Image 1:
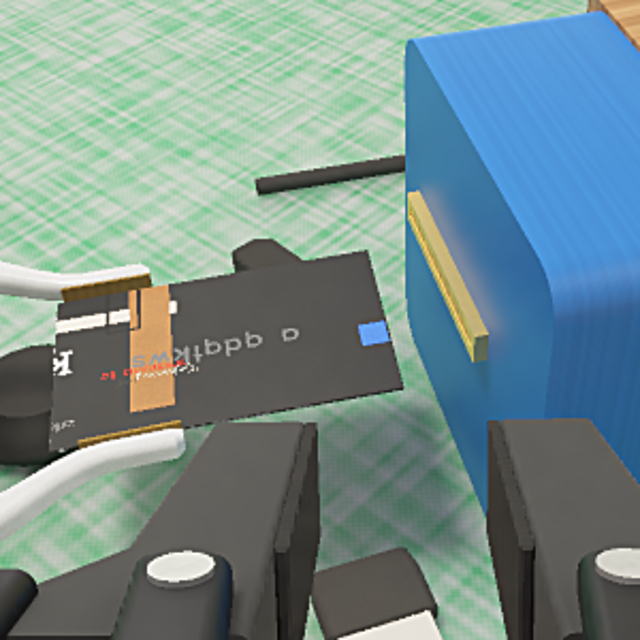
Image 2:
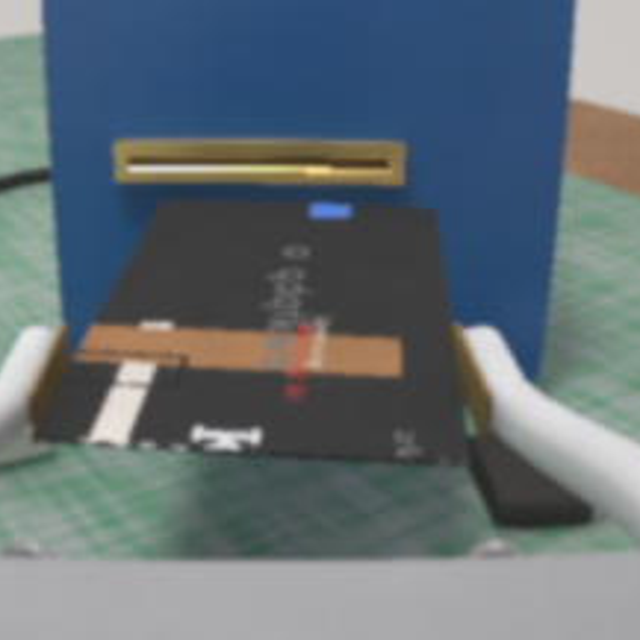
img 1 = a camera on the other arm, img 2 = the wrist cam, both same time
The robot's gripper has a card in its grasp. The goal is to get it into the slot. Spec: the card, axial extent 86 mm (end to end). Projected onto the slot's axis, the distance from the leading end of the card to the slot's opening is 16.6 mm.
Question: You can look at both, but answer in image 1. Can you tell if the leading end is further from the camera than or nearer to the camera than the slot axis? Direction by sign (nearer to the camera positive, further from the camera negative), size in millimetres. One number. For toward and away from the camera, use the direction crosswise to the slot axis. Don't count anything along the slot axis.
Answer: 3.4
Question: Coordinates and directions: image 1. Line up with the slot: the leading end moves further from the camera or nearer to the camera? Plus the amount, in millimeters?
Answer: Further, 3.4 mm
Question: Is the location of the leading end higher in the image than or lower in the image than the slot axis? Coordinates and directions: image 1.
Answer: Lower
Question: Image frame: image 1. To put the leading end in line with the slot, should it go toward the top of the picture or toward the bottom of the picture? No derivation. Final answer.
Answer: Up
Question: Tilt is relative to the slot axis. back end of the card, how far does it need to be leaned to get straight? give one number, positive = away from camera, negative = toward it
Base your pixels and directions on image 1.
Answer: -6°
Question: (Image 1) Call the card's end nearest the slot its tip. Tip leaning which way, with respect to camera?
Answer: Toward the camera.
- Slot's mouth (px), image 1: [437, 272]
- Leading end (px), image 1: [384, 314]
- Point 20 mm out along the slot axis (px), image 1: [364, 285]
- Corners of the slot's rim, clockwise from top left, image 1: [409, 207], [470, 338], [469, 345], [409, 215]
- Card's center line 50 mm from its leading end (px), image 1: [193, 348]
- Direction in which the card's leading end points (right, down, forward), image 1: [0.98, -0.18, 0.05]
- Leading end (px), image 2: [298, 204]
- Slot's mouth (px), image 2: [258, 163]
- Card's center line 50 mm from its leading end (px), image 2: [274, 319]
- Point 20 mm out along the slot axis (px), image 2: [255, 189]
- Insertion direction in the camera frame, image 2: [0.03, -0.41, 0.91]
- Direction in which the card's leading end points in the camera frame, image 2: [0.11, -0.46, 0.88]
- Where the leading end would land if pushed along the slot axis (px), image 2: [297, 181]
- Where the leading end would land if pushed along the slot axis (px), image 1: [446, 303]
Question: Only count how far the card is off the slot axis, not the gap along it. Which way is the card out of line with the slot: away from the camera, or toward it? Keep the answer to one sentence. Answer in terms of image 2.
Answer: It is out of line away from the camera.
